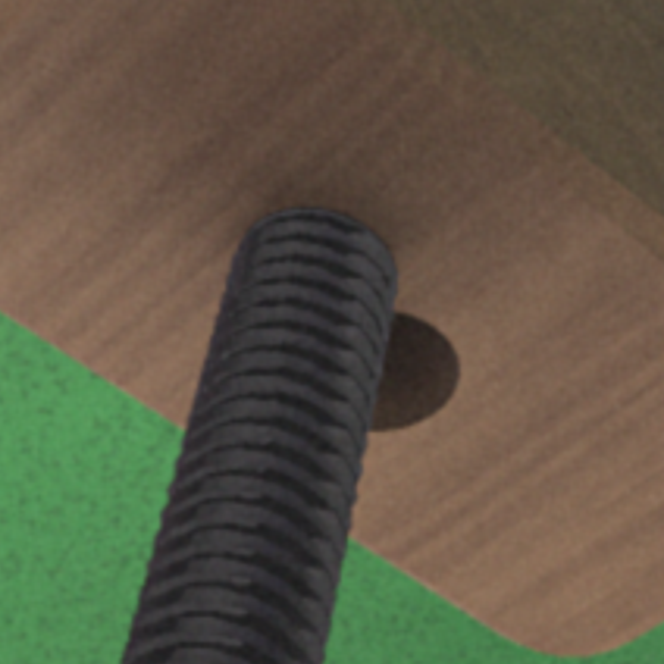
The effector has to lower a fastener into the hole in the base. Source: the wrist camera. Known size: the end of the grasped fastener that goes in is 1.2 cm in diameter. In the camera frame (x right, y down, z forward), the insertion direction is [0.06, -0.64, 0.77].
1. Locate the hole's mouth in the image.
(374, 372)
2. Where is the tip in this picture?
(316, 265)
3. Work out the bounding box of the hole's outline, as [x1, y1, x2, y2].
[290, 309, 459, 431]
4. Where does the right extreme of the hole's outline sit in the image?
(460, 372)
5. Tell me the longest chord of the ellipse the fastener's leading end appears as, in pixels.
162
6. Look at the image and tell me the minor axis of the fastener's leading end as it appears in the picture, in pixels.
120
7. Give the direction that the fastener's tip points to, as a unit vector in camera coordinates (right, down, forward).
[0.20, -0.63, 0.75]
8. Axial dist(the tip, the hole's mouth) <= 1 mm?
Yes
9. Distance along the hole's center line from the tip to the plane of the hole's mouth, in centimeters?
0.09 cm
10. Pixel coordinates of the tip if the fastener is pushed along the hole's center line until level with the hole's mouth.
(317, 257)
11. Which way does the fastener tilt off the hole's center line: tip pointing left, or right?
Right
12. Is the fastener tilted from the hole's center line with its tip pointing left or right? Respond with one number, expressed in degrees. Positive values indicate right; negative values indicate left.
8
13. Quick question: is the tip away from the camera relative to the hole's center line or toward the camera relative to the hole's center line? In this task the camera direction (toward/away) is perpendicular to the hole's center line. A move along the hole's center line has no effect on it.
Toward
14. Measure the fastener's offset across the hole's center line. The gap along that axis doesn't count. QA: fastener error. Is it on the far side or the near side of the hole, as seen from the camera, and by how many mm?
Near side, 11.3 mm
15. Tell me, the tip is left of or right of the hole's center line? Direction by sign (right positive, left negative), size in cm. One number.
-0.42
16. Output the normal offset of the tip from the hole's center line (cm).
1.21
